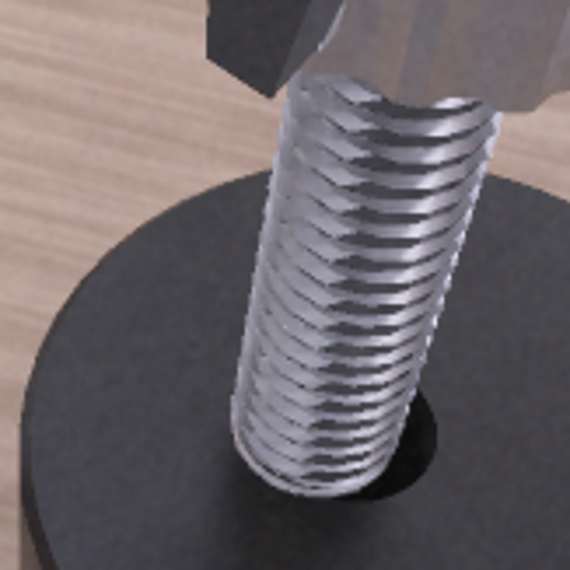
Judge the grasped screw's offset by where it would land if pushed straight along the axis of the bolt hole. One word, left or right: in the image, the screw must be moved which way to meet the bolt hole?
right

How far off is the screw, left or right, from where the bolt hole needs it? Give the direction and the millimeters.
4.0 mm left

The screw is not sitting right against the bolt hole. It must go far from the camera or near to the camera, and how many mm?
Far from the camera, by 2.0 mm.
